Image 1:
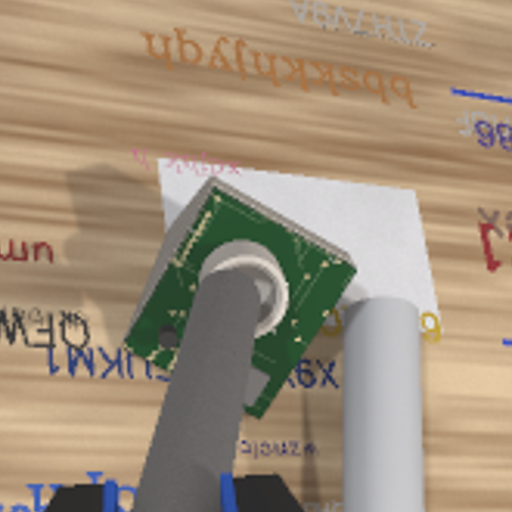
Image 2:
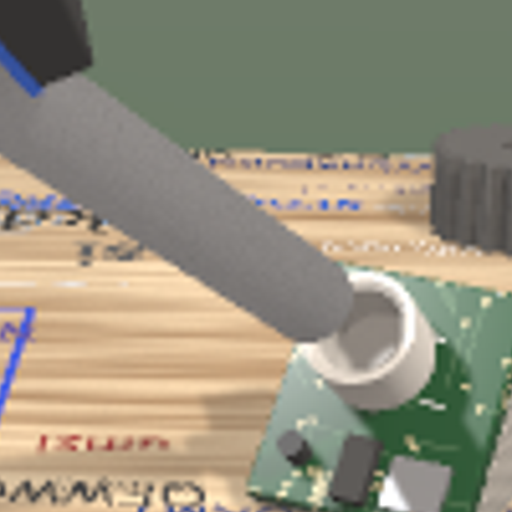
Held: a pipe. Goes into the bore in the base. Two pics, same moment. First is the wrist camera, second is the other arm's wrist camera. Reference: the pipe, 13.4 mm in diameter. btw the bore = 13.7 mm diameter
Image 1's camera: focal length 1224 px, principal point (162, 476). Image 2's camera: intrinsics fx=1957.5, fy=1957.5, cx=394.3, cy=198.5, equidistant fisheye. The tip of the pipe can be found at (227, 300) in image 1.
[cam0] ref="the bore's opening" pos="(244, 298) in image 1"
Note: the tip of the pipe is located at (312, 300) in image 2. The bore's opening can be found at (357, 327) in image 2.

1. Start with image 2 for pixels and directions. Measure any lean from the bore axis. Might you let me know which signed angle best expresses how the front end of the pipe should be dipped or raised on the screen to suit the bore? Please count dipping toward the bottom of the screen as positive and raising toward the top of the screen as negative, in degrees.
+5°
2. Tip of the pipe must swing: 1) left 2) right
1
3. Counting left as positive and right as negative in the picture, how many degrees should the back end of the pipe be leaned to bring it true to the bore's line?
-7°
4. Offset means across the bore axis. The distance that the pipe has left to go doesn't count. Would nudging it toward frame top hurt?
Yes
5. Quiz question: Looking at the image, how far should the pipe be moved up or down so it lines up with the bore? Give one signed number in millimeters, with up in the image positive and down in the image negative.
-1.4 mm
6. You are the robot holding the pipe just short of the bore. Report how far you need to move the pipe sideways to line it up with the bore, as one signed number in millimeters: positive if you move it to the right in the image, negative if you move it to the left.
+4.5 mm
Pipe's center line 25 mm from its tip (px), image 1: (216, 347)
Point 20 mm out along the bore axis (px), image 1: (252, 329)
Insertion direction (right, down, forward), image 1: [-0.02, -0.44, 0.90]
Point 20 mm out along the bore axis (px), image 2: (317, 275)
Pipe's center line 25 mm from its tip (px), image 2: (234, 247)
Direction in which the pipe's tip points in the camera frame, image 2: [0.40, 0.34, 0.85]
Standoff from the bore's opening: 8.5 mm
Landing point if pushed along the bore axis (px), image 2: (329, 321)
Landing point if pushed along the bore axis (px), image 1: (225, 287)
